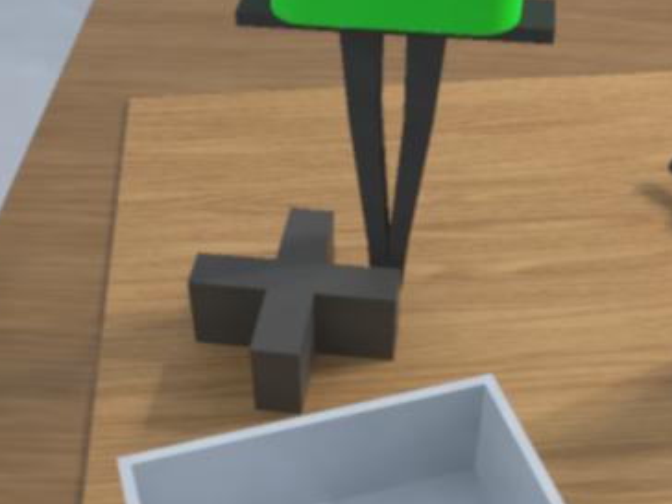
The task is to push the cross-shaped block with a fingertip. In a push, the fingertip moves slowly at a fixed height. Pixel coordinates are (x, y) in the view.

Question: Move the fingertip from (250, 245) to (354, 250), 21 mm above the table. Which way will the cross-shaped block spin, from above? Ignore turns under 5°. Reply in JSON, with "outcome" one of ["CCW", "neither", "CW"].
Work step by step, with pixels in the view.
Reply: In the view, it goes mostly right.
The center of mass is at (296, 306). Projected to the push's height, it's at (295, 299).
The push's line passes above the center of mass.
Pushing right, above the center of mass, turns it clockwise.
Answer: {"outcome": "CW"}
